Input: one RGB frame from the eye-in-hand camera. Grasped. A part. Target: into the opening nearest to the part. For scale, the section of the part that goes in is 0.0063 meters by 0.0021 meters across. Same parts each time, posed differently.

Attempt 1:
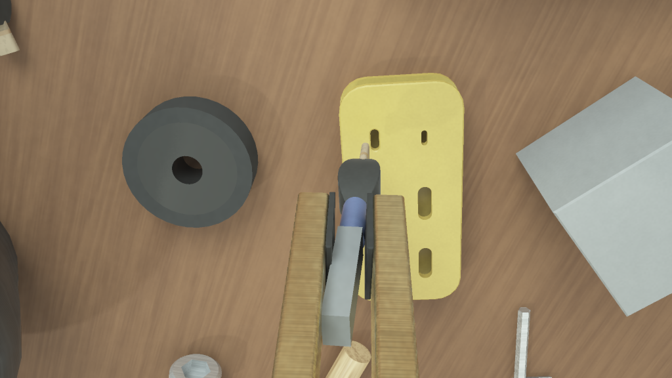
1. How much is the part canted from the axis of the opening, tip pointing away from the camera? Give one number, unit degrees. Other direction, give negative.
-10
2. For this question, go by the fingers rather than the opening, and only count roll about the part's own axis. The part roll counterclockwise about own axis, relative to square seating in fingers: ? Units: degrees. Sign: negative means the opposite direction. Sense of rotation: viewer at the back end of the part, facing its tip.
3
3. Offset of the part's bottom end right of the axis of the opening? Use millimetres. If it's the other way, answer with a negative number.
-3
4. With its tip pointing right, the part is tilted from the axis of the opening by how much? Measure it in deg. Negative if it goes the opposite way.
6
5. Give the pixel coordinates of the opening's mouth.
(374, 140)
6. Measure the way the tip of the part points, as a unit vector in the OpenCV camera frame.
[0.13, -0.58, 0.80]

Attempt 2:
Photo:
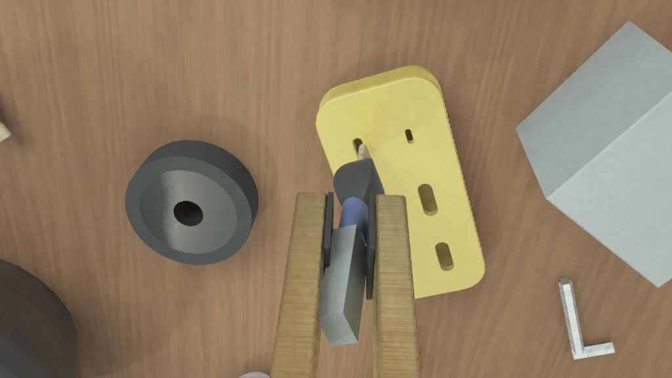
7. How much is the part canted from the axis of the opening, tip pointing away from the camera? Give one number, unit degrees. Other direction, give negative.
-5
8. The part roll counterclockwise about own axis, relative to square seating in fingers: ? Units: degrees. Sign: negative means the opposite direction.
21
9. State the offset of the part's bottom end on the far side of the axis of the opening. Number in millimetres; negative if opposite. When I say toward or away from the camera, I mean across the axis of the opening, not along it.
0
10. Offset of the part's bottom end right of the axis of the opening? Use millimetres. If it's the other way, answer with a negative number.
2
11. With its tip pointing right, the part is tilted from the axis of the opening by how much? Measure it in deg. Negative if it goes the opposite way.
2
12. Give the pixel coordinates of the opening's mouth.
(359, 149)
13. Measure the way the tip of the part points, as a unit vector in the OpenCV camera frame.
[0.12, -0.57, 0.81]

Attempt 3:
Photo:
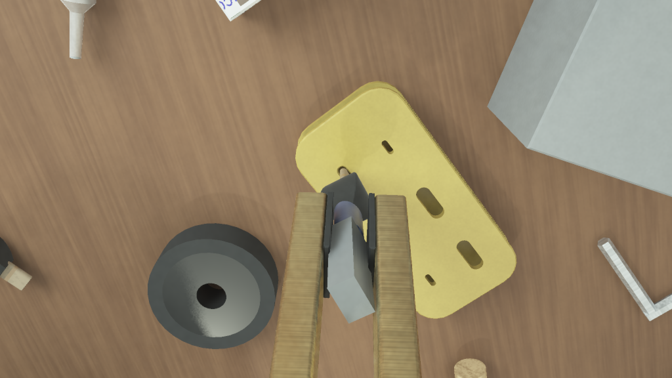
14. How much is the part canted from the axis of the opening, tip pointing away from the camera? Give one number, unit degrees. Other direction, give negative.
0
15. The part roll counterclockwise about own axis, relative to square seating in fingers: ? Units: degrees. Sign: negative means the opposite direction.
29
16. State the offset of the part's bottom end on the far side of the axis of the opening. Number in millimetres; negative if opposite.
0
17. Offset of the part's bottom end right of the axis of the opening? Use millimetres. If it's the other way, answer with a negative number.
0
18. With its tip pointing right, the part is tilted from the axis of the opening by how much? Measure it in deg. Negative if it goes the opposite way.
0
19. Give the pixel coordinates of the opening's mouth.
(346, 176)
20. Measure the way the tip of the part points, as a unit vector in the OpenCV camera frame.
[0.00, -0.37, 0.93]

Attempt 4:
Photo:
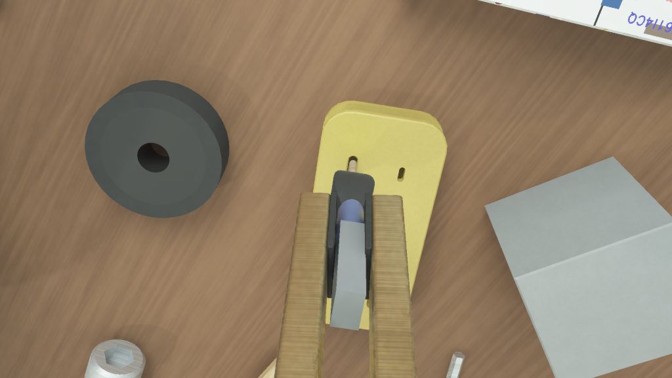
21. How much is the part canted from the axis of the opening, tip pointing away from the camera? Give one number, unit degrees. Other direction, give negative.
0
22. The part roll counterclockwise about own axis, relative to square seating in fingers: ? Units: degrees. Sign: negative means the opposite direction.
-8
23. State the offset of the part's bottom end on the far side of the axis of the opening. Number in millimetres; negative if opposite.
0
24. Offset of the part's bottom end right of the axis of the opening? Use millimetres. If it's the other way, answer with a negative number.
0
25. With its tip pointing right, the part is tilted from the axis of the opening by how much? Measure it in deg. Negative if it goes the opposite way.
0
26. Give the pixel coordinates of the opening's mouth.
(351, 167)
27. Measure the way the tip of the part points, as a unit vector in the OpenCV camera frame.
[0.04, -0.43, 0.90]
